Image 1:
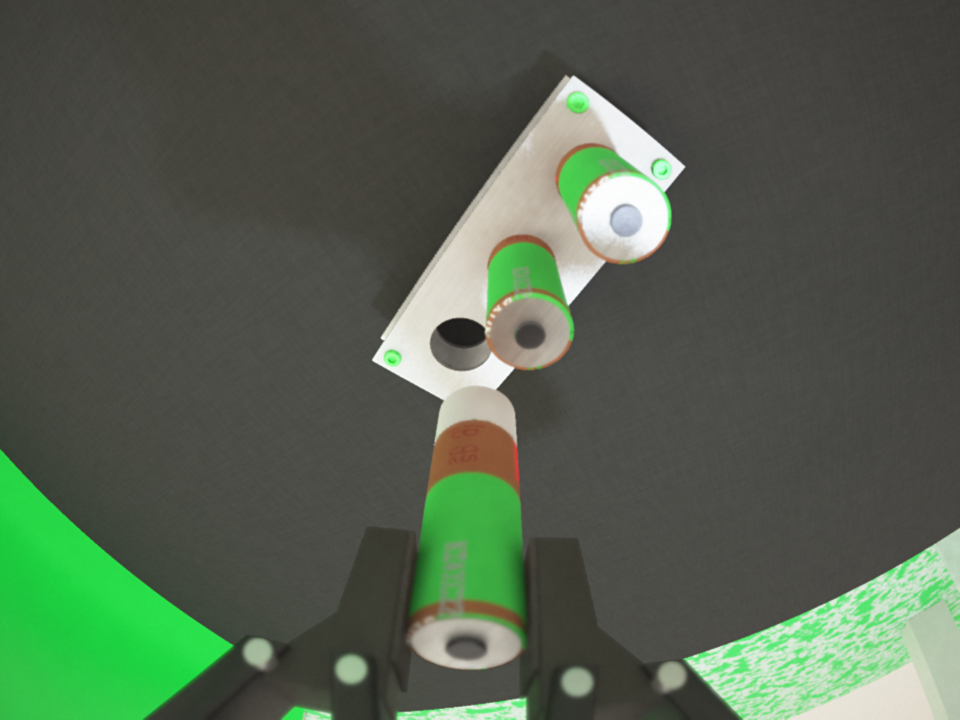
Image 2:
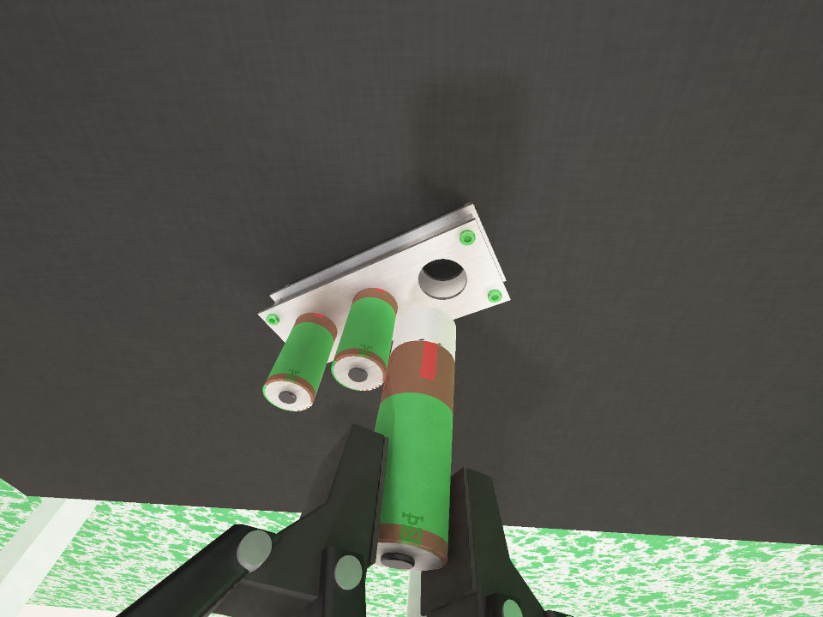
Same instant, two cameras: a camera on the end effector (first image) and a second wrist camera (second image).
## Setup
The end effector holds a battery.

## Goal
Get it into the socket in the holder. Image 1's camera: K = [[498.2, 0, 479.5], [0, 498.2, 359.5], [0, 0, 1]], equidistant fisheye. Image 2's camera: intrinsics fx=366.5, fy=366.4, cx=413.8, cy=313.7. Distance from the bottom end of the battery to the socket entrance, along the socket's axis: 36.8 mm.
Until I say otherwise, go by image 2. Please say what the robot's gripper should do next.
Swing the battery's rear end 2° to the right and 4° nearer to the camera, pivoting on its tip. Move the battery 5.5 mm to the right and 3.9 mm further from the camera. Then push it straight in.
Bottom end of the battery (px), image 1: [477, 416]
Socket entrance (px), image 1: [461, 345]
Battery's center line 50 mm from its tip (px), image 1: [470, 559]
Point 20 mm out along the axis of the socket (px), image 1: [456, 379]
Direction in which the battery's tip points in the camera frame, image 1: [0.02, -0.48, 0.88]
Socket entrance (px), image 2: [442, 280]
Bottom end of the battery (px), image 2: [426, 328]
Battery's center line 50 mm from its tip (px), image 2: [409, 466]
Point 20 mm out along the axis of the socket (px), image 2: [442, 308]
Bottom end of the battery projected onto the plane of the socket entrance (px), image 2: [430, 272]
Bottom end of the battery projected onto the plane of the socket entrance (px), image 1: [480, 347]

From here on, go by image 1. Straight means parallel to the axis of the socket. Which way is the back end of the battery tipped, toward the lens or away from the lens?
Toward the lens

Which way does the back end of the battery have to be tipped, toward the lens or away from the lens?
Away from the lens

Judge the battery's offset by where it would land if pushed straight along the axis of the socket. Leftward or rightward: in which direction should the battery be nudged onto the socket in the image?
Leftward

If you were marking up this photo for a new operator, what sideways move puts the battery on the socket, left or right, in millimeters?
Left, 6.8 mm
